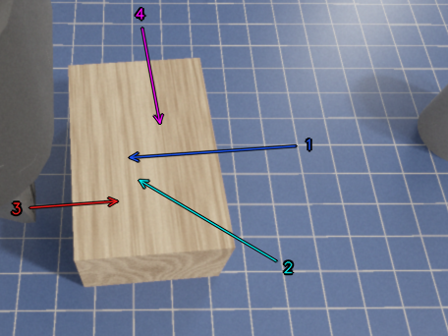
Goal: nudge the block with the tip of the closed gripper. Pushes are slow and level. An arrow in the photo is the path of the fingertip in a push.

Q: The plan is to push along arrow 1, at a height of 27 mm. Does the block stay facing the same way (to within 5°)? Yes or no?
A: Yes

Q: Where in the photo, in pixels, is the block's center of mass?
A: (143, 170)

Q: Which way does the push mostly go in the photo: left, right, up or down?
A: left

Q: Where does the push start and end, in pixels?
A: From (295, 146) to (130, 157)
